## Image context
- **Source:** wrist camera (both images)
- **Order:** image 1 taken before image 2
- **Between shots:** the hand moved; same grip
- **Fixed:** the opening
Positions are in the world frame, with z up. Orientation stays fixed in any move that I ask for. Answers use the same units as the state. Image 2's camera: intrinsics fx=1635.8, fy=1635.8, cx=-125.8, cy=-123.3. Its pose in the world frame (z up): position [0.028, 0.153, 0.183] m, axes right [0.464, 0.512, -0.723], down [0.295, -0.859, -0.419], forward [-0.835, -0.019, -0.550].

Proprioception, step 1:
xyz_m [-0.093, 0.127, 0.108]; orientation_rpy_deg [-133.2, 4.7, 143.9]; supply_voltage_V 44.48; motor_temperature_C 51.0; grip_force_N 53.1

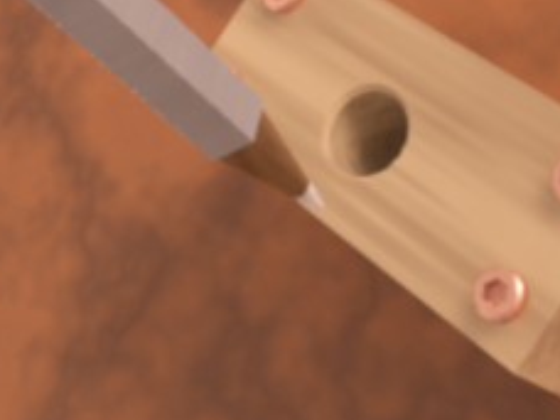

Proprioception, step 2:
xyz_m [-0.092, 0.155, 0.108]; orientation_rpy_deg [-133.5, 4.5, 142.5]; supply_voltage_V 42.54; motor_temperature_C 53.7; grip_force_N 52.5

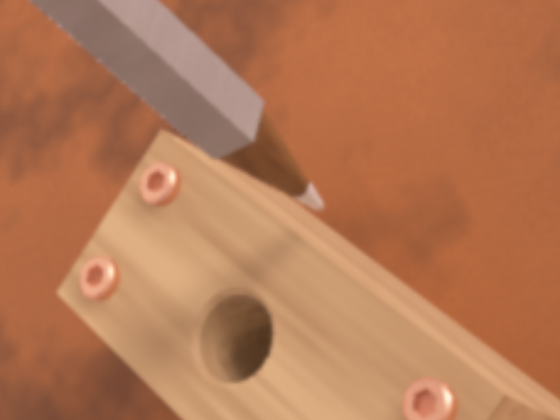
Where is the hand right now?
[-0.092, 0.155, 0.108]

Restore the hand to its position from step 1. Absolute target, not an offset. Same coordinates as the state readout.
[-0.093, 0.127, 0.108]

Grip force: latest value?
52.5 N

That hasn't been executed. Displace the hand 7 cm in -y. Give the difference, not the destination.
[0.000, -0.070, 0.000]
